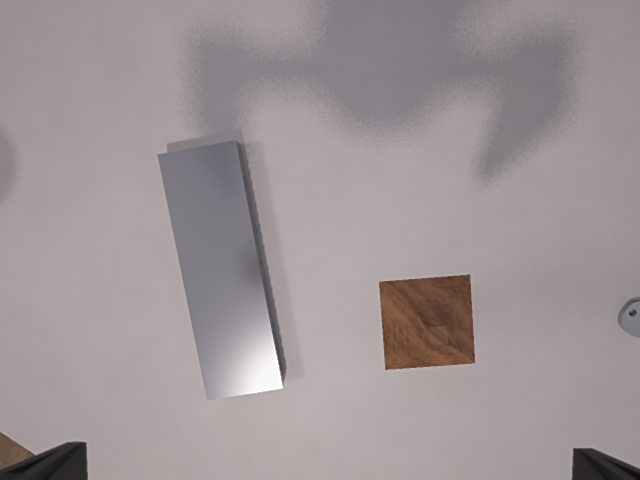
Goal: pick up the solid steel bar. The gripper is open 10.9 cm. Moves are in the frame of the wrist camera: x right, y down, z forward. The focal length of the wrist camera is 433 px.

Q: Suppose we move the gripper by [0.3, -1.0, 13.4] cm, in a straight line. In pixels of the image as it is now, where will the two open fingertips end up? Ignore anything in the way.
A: [226, 317] and [429, 318]

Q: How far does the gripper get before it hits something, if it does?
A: About 11.7 cm
